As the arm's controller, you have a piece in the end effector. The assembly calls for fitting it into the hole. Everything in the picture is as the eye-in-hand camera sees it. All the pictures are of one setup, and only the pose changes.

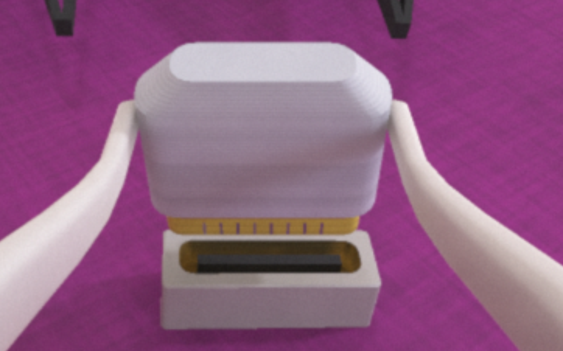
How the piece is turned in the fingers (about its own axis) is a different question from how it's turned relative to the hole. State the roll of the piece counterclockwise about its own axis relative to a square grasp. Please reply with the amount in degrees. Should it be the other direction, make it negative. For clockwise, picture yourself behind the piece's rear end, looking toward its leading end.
0
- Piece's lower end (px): [263, 217]
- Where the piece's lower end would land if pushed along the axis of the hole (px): [257, 254]

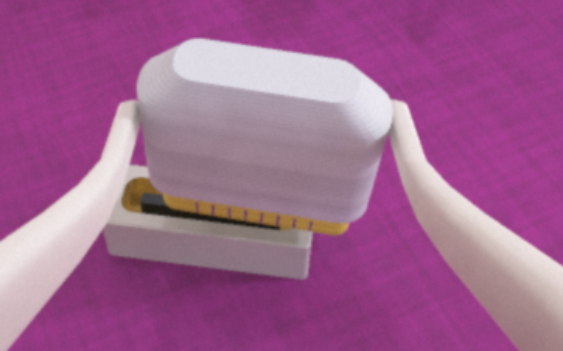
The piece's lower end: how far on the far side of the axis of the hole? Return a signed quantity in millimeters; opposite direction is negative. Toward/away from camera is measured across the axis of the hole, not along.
-5
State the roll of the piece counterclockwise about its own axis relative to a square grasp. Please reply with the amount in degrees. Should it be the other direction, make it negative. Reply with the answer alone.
-9
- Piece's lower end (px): [256, 203]
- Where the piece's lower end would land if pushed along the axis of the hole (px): [256, 223]

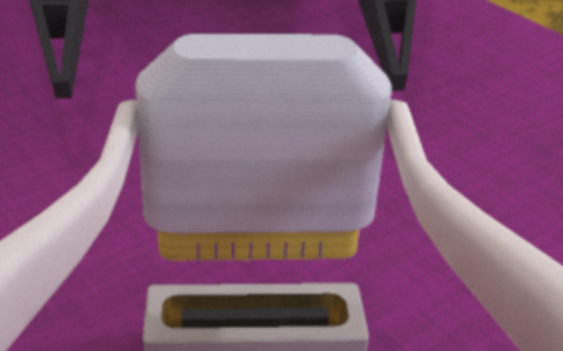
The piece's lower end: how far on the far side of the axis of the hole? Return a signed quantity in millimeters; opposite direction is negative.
0
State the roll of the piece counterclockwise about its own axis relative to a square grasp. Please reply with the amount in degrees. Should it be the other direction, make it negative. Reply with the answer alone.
+3
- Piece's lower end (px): [257, 244]
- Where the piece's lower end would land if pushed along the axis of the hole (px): [254, 310]

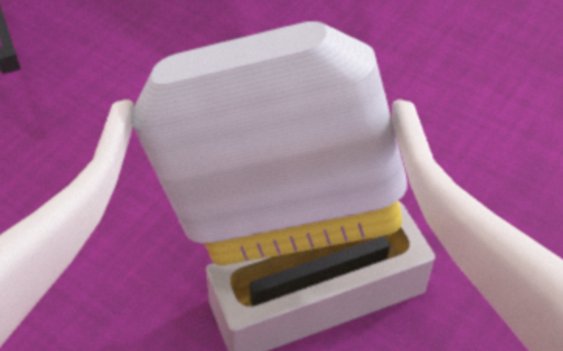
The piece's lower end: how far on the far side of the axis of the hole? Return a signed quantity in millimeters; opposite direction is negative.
-1
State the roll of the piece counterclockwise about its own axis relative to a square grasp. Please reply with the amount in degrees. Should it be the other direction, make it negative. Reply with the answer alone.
-2
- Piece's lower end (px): [305, 234]
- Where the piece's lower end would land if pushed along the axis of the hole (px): [303, 262]

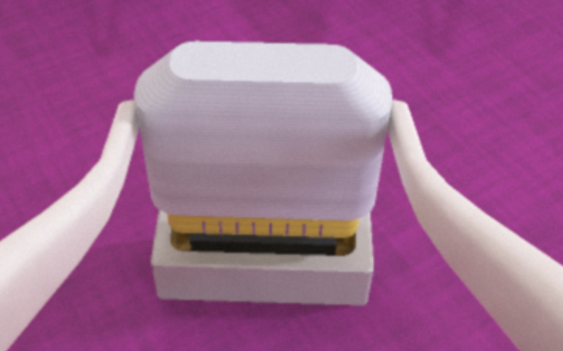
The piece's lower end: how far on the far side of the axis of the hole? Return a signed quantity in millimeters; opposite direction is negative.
0
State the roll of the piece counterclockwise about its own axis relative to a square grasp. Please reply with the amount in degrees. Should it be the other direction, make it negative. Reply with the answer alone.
-2
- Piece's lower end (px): [263, 217]
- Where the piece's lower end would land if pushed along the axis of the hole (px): [263, 234]

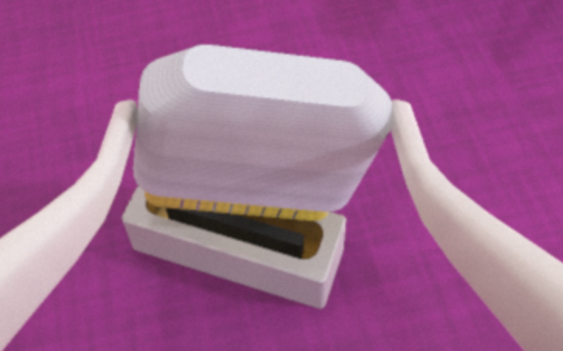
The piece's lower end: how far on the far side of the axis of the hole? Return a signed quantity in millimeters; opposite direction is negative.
+2
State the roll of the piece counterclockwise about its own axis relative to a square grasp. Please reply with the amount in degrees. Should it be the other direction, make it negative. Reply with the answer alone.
-1
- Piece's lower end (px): [237, 194]
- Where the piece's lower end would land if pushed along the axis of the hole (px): [239, 206]

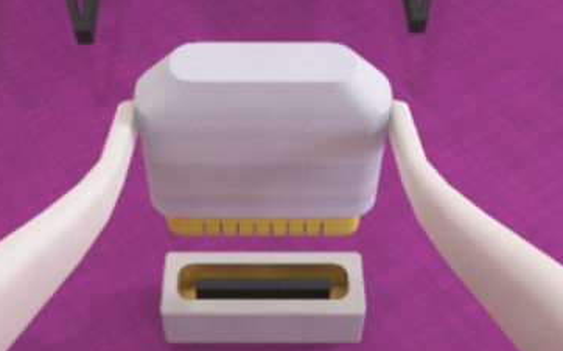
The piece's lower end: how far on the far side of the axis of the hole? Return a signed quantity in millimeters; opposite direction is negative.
0
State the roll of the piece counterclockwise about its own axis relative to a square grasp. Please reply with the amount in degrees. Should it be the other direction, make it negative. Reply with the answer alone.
0
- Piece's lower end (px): [263, 217]
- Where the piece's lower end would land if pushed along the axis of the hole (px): [263, 281]
